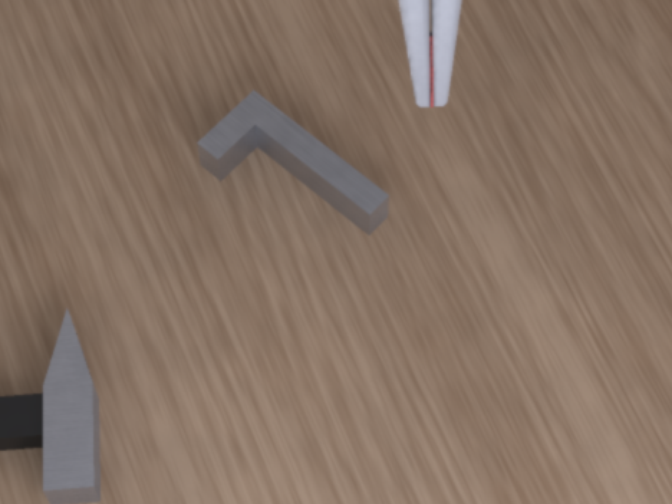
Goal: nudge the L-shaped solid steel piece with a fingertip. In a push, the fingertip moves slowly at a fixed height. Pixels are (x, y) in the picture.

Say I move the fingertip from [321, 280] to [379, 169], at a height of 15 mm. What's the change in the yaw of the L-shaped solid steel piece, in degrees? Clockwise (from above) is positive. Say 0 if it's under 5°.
-35
